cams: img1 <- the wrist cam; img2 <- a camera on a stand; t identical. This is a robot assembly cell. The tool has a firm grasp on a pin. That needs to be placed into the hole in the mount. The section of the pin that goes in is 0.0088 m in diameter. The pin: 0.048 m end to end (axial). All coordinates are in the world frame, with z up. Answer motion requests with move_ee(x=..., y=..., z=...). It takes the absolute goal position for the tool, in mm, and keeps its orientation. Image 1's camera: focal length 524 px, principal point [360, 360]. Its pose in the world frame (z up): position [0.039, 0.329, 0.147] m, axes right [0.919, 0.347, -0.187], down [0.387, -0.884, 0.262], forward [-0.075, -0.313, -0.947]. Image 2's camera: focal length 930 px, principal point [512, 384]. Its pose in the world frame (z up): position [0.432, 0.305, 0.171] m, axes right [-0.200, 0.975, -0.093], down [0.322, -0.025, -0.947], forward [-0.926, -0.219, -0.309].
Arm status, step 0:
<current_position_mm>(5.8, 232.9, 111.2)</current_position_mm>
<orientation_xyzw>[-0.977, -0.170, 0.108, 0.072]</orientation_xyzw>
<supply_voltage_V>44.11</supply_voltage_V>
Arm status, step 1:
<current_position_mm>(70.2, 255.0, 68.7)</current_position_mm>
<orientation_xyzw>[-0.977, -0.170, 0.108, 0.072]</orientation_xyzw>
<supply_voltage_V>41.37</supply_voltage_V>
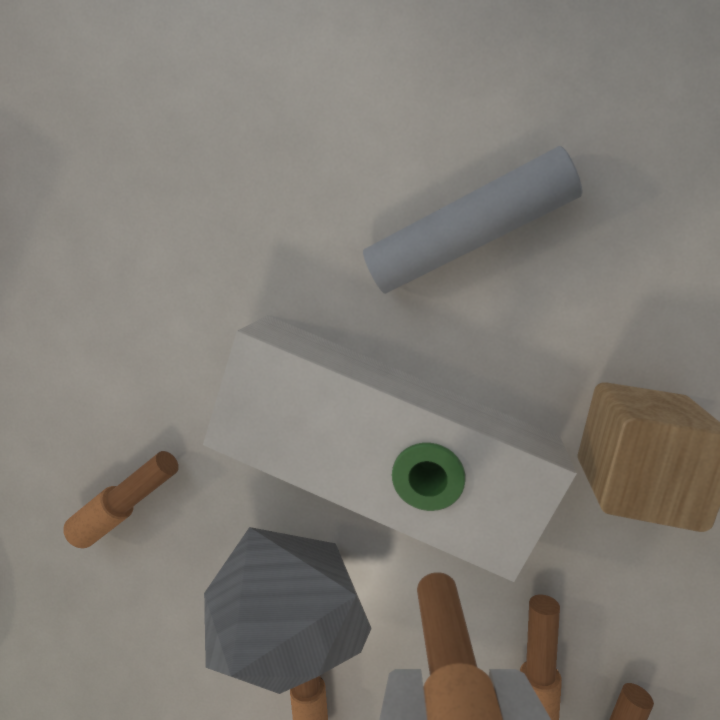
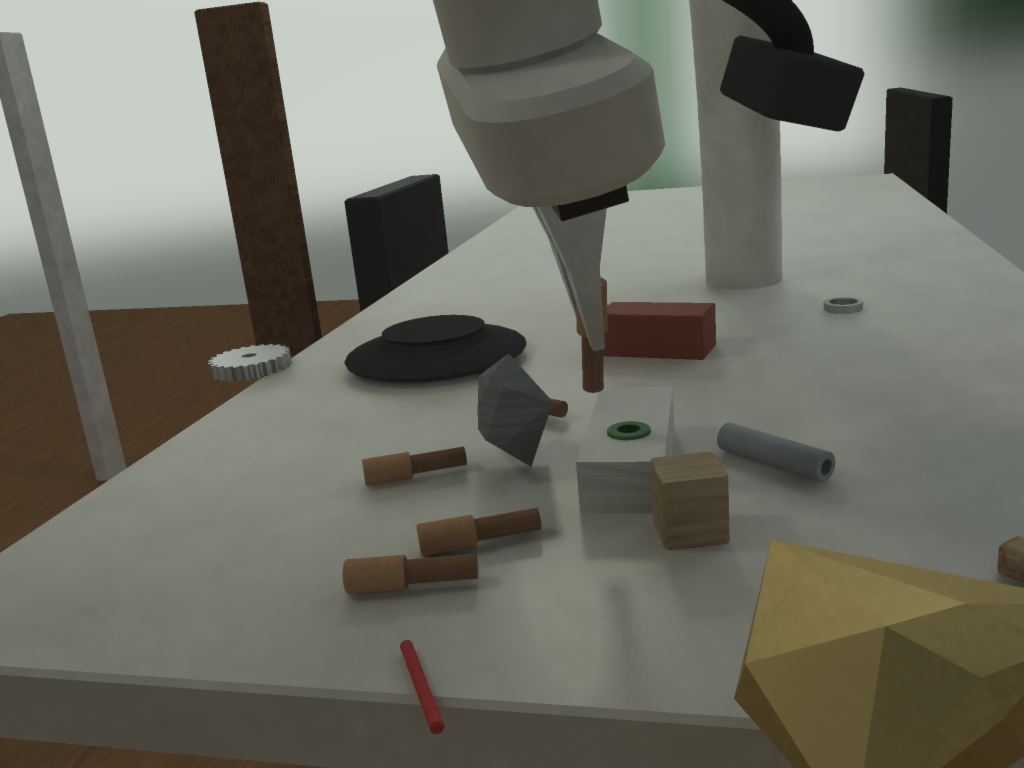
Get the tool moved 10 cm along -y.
move_ee(x=70.2, y=155.0, z=68.7)
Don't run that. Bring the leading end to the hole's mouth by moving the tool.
move_ee(x=61.2, y=267.7, z=46.6)
